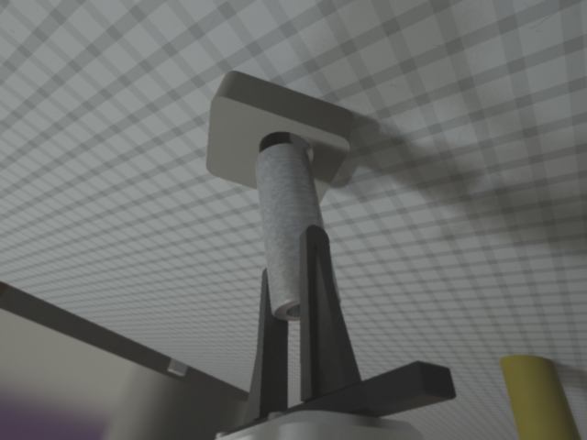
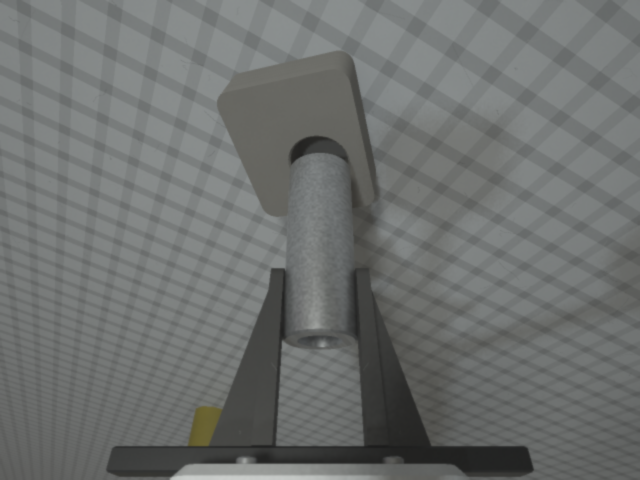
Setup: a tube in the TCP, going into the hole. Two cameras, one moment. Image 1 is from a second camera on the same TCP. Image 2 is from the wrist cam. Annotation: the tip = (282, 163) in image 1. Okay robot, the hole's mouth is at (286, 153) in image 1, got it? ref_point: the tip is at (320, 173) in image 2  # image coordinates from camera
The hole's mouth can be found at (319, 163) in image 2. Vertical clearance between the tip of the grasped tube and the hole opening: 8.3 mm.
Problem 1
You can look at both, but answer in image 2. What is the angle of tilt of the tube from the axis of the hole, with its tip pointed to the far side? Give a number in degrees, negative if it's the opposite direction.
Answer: -16.3
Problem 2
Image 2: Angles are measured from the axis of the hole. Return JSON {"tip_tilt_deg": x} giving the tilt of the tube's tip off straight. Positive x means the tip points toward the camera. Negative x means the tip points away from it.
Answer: {"tip_tilt_deg": 16.3}
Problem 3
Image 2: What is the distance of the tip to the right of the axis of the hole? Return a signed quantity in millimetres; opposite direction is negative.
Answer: +1.3
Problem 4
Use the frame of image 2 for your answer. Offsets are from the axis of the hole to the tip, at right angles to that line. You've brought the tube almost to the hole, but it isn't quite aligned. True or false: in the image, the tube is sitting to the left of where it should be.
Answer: False
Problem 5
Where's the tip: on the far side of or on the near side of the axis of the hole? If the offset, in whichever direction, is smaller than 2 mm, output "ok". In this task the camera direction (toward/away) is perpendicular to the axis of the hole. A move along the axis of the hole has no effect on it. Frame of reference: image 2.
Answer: ok
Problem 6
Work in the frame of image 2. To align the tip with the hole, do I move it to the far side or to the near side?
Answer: far side
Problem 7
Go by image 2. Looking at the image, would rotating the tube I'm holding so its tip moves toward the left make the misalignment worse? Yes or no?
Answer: Yes
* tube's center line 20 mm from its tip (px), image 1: (288, 198)
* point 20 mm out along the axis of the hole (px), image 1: (277, 185)
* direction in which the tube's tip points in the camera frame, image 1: [-0.14, -0.83, 0.54]
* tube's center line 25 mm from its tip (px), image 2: (320, 226)
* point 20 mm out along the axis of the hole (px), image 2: (311, 192)
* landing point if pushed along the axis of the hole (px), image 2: (322, 161)
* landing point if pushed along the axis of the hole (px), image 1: (286, 150)
